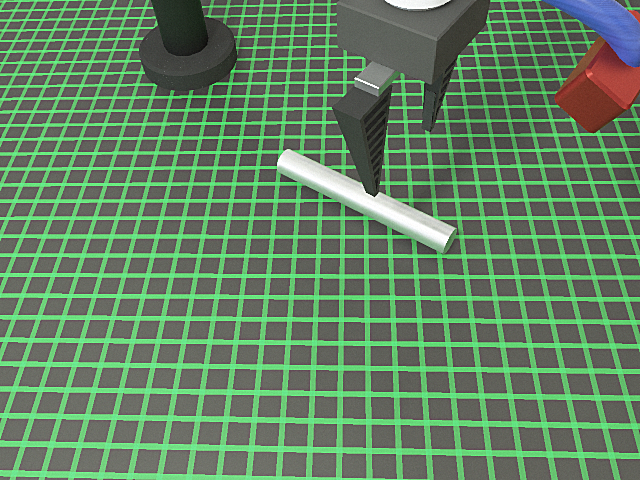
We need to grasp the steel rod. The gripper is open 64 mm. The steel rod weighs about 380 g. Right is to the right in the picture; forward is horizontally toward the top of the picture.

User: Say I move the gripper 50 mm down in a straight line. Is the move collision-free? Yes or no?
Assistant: Yes
